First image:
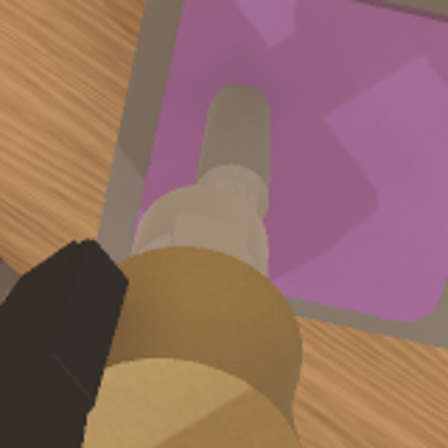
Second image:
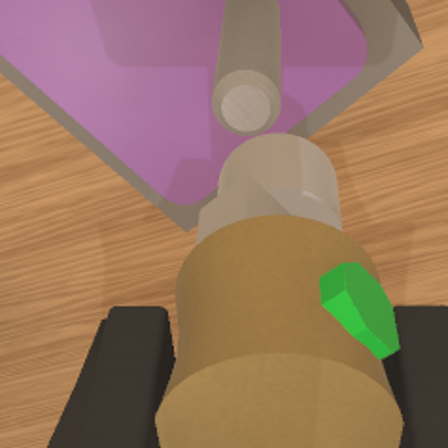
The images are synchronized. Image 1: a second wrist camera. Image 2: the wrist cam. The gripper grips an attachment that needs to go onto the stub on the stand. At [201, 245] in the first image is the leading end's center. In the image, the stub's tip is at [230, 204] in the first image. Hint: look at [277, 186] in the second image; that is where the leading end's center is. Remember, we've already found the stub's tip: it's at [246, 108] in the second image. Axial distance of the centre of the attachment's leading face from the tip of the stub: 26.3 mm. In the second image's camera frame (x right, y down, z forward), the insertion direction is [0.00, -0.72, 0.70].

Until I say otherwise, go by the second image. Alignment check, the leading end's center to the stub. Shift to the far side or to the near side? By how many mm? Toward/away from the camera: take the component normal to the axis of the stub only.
Near side, 0.3 mm
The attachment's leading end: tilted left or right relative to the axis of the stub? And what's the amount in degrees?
0 degrees
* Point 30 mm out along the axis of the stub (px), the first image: [222, 290]
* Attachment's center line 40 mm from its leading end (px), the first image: [177, 409]
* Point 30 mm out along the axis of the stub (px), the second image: [240, 196]
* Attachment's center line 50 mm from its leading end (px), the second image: [278, 424]
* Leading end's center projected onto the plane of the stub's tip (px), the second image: [277, 111]
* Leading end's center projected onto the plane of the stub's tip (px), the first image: [212, 176]
